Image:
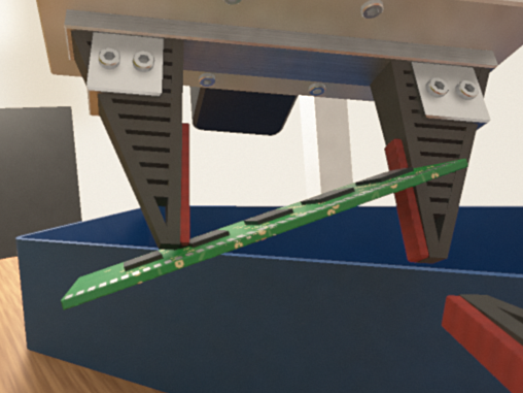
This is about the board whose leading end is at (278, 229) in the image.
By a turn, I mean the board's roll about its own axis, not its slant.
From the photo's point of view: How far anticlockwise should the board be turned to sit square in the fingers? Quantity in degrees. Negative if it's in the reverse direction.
-22

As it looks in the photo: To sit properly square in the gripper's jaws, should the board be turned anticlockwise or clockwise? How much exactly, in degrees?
Clockwise, 22 deg

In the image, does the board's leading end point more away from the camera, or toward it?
Toward

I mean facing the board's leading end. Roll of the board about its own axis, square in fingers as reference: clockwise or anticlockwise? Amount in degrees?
Anticlockwise, 22 deg
